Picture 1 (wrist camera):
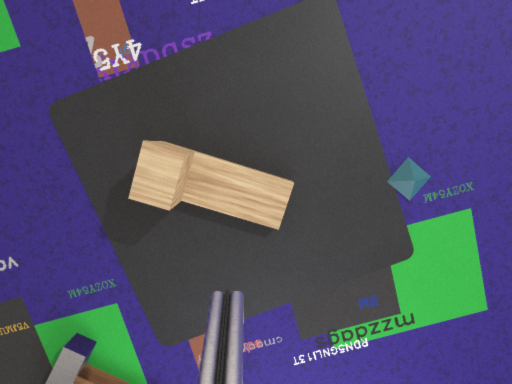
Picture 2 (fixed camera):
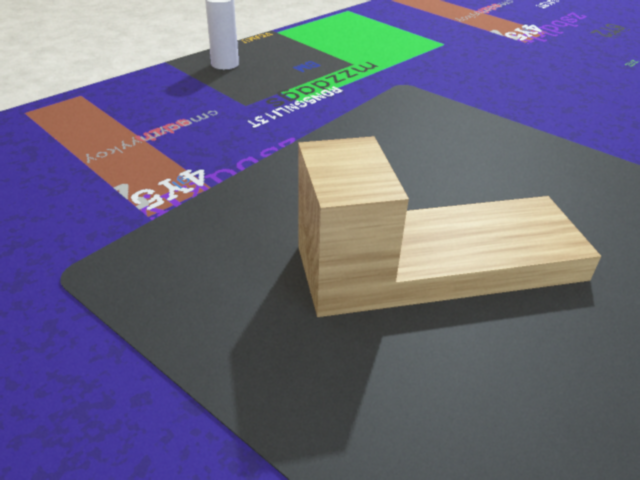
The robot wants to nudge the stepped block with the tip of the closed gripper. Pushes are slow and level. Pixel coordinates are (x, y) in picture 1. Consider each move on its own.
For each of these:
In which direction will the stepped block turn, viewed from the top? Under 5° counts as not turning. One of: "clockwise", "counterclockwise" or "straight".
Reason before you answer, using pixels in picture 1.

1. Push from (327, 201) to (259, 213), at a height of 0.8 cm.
Center of mass: (198, 180)
Looking along the push, its line passes 4.6 cm left of the center of mass.
Pushing on the left turns it clockwise.
Answer: clockwise

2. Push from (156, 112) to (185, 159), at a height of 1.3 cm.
Center of mass: (198, 180)
Looking along the push, its line passes 0.2 cm right of the center of mass.
The fingertip meets that side 48° from head-on, so it slides along it, and the force ends up right of the center of mass.
That turns it counterclockwise.
Answer: counterclockwise

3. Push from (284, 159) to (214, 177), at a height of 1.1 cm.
Center of mass: (198, 180)
Looking along the push, its line passes 0.1 cm left of the center of mass.
The fingertip meets that side 58° from head-on, so it slides along it, and the force ends up left of the center of mass.
That turns it clockwise.
Answer: clockwise

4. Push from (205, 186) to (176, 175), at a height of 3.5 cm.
Center of mass: (198, 180)
The line of the push goes through the center of mass.
That leaves almost no lever to turn it.
Answer: straight

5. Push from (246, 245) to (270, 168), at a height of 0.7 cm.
Center of mass: (198, 180)
Looking along the push, its line passes 6.4 cm right of the center of mass.
Pushing on the right turns it counterclockwise.
Answer: counterclockwise

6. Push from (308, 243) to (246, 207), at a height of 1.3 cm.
Center of mass: (198, 180)
Looking along the push, its line passes 0.1 cm left of the center of mass.
That leaves almost no lever to turn it.
Answer: straight
